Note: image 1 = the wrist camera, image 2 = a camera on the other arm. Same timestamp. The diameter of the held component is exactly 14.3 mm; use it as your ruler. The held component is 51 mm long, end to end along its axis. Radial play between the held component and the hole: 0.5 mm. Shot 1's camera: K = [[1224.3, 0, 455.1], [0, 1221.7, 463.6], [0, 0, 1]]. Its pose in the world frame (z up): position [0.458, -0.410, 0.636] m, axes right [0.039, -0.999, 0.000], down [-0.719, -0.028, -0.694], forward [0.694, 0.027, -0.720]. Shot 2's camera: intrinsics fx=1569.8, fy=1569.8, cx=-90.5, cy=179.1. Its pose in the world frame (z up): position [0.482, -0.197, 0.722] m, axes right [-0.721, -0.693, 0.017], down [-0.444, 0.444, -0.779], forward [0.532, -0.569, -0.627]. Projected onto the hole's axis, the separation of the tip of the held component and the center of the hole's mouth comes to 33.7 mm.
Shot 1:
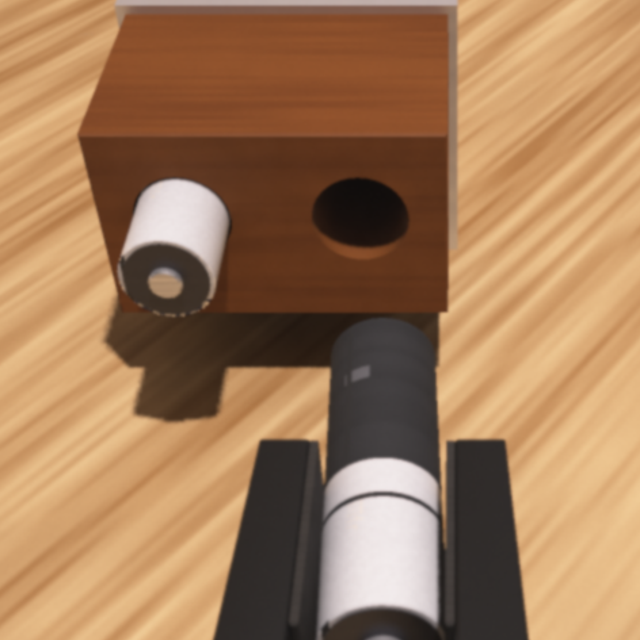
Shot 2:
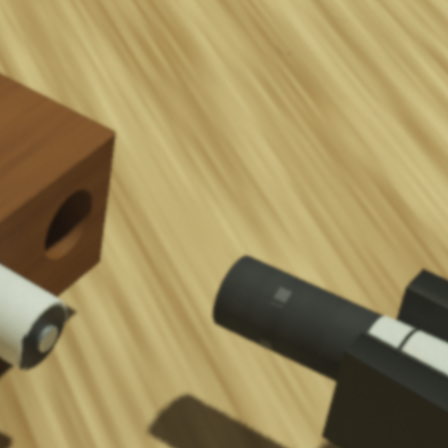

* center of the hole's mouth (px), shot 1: [360, 219]
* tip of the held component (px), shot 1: [383, 358]
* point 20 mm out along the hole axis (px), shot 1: [352, 299]
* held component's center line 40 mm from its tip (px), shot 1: [382, 578]
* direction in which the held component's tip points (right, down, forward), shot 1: [-0.04, -0.69, 0.73]
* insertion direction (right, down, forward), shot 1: [0.00, -0.72, 0.69]
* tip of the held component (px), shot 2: [230, 289]
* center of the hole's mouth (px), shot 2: [68, 224]
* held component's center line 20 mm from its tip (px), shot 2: [329, 334]
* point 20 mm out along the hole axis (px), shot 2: [153, 271]
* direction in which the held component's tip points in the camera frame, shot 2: [-0.77, -0.37, 0.51]
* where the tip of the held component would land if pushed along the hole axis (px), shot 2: [84, 209]
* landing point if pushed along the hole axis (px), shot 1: [392, 216]
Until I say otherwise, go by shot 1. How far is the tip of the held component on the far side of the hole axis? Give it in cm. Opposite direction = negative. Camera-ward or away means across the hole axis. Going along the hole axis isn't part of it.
-0.12
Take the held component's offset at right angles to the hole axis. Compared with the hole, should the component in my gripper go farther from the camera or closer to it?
It should go farther from the camera.
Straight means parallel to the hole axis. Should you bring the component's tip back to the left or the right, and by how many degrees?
The right, 2°
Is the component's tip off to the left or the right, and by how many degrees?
The left, 2°
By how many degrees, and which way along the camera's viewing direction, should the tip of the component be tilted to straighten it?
3° toward the camera
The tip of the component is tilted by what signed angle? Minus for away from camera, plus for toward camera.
-3°
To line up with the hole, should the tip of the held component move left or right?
left
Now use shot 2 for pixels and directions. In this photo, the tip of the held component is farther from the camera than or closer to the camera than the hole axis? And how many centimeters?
farther, 0.31 cm
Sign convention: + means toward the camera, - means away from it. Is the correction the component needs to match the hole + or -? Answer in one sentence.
The correction is +.
